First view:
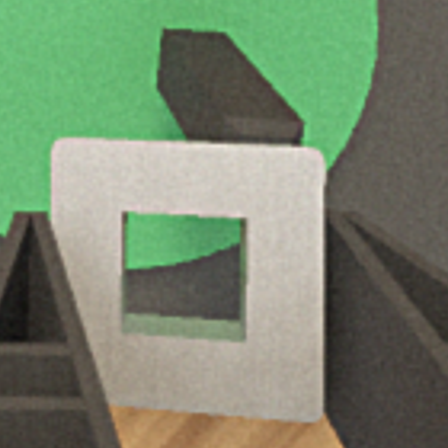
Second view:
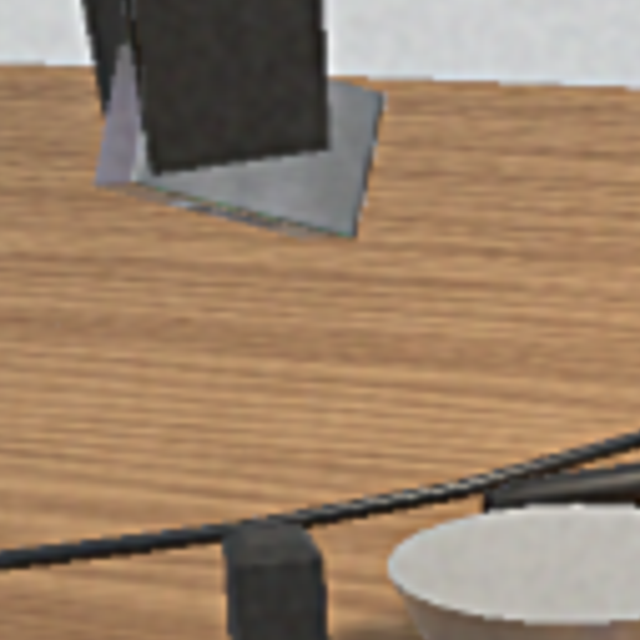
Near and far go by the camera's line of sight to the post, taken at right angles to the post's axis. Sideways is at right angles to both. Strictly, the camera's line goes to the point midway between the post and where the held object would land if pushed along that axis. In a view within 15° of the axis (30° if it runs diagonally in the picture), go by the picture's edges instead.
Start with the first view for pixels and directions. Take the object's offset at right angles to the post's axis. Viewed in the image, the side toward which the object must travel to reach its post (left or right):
Right
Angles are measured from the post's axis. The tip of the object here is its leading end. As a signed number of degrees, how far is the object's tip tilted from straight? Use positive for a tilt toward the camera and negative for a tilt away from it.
-20°
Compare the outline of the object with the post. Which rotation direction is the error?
Counterclockwise
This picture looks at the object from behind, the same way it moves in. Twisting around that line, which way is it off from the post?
Counterclockwise.
